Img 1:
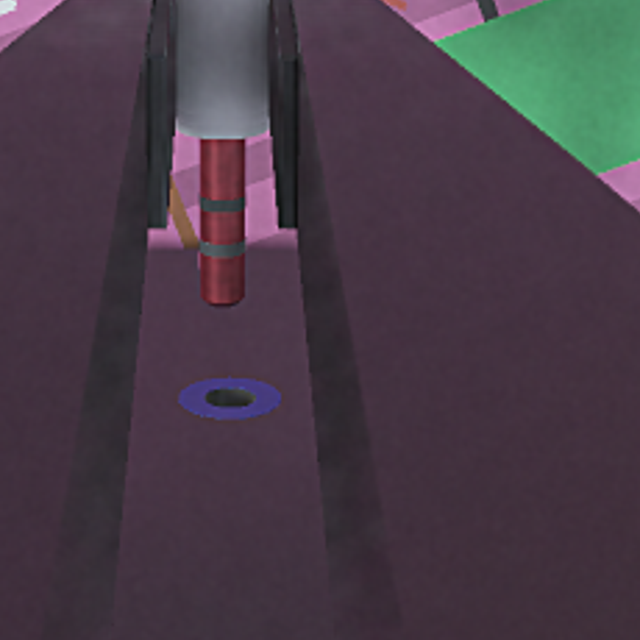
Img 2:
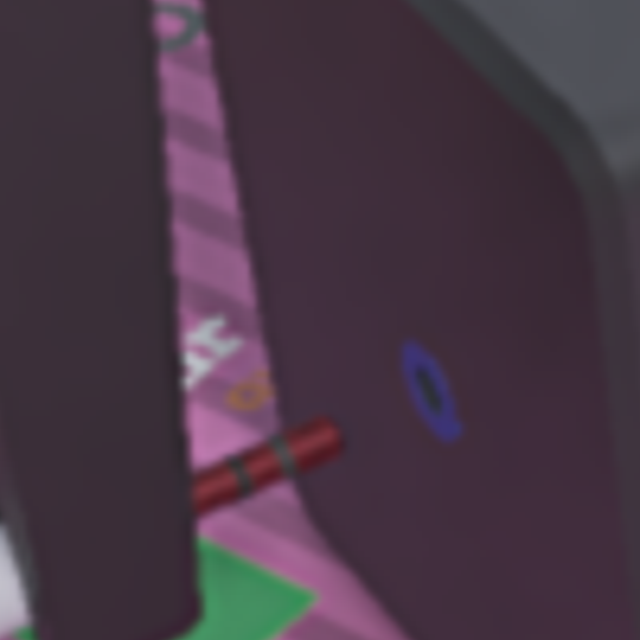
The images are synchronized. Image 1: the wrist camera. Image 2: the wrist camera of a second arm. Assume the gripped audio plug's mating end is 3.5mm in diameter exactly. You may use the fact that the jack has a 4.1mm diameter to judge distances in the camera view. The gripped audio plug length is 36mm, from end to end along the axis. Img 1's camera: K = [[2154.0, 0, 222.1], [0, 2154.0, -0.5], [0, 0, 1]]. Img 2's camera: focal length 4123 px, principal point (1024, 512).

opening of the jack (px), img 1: (230, 398)
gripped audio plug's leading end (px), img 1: (222, 301)
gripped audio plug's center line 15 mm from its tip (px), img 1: (222, 113)
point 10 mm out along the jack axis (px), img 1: (230, 276)
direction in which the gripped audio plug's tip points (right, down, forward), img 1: [0.00, 0.98, 0.22]
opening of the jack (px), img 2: (429, 391)
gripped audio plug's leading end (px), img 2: (336, 433)
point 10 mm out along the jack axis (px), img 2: (310, 444)
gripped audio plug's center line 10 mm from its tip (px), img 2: (213, 487)
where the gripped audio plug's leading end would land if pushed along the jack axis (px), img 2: (432, 391)
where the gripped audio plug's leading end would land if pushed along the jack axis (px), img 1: (222, 400)
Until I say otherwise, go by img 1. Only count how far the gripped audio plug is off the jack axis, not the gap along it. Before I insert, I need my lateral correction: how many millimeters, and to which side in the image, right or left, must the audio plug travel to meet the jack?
0.6 mm, right
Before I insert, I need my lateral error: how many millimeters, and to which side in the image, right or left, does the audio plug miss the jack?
0.6 mm, left
